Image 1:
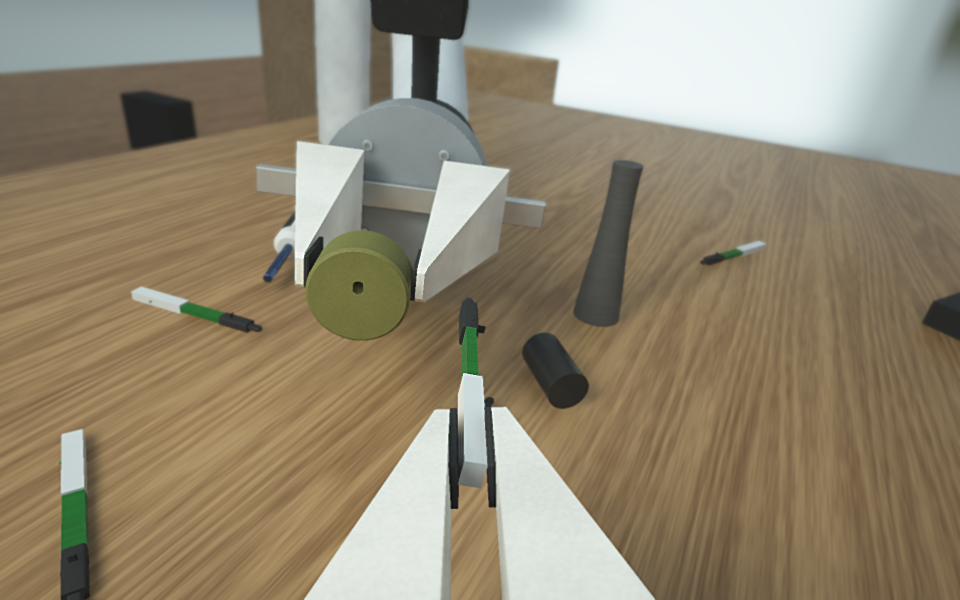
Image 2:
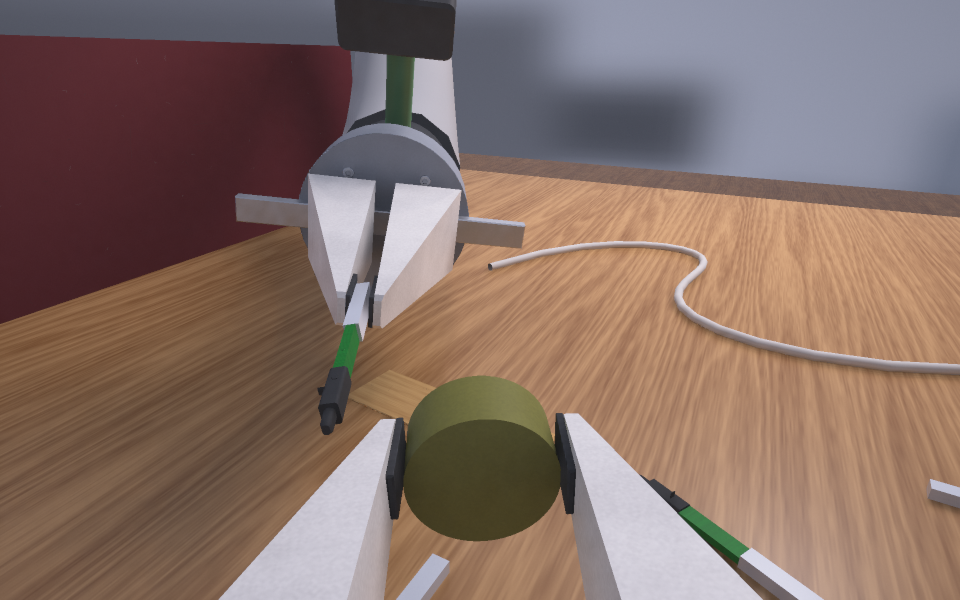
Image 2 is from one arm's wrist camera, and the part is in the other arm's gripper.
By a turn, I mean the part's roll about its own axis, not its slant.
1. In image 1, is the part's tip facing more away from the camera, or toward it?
Away
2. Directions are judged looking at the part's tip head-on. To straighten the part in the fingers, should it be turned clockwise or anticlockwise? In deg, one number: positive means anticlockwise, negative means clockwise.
-14
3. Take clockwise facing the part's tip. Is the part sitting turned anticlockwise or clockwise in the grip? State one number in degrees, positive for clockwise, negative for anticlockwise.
-14
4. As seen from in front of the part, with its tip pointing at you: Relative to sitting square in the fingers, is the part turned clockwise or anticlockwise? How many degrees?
Anticlockwise, 14 degrees
